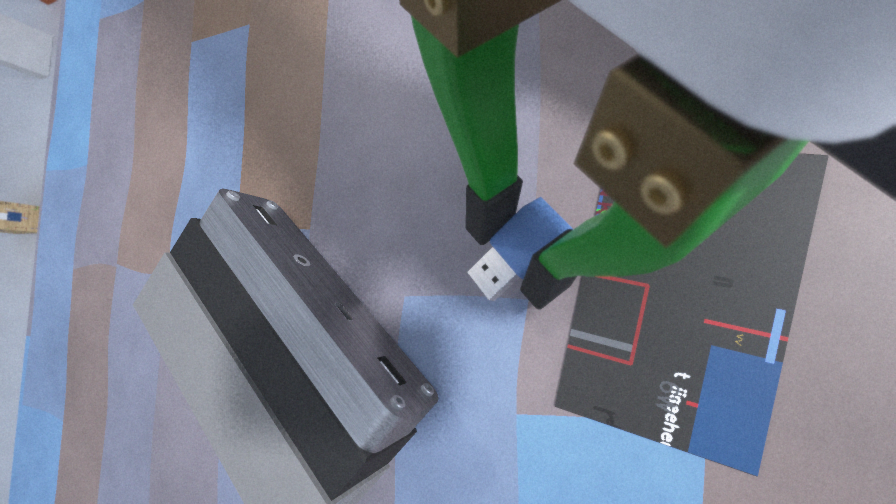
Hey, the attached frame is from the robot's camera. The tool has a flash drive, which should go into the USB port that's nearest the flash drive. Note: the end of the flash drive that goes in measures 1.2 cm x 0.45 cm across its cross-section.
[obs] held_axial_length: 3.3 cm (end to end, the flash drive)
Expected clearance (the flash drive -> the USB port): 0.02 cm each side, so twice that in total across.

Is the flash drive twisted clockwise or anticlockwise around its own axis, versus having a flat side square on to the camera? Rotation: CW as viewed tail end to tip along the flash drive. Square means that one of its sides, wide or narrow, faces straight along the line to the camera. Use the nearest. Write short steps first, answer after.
Across its tip, its midline runs from (469, 273) to (491, 301)
Square to the camera, that would run from (467, 273) to (493, 300)
So it's rolled about 23° clockwise
So: clockwise
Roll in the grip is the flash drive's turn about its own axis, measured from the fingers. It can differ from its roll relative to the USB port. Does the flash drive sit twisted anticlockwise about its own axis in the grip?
no
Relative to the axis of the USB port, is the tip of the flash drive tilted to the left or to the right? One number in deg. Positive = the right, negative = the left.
-5
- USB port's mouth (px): (391, 370)
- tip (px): (480, 286)
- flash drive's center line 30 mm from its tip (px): (550, 219)
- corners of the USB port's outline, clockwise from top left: (376, 357), (384, 355), (407, 382), (399, 385)
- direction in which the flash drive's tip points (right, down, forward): [-0.68, 0.69, 0.24]
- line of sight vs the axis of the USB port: 60 degrees
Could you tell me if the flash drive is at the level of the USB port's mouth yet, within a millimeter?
no
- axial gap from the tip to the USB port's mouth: 41.8 mm
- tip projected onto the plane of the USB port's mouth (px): (402, 378)
